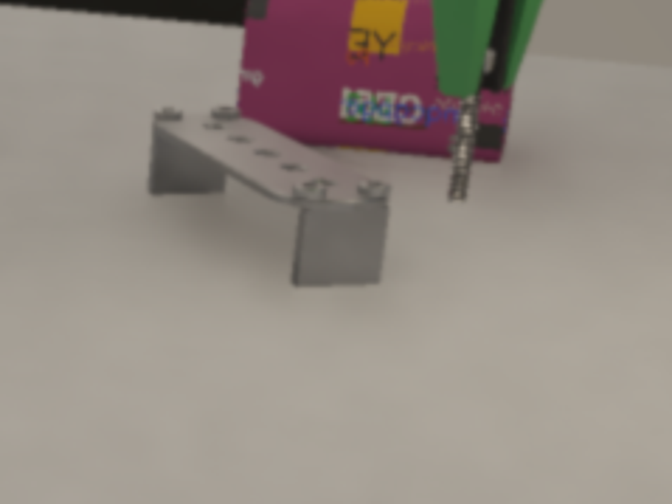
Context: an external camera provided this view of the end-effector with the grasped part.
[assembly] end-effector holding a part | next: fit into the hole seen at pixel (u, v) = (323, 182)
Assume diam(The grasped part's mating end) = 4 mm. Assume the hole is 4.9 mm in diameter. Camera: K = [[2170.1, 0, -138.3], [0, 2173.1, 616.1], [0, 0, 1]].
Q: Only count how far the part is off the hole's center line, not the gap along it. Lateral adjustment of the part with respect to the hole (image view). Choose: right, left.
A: Left
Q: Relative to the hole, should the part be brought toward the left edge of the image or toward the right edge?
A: It should be brought toward the left edge.
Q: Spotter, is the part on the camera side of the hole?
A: Yes
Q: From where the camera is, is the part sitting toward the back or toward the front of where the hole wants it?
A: front
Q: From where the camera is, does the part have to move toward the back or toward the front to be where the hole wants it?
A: back
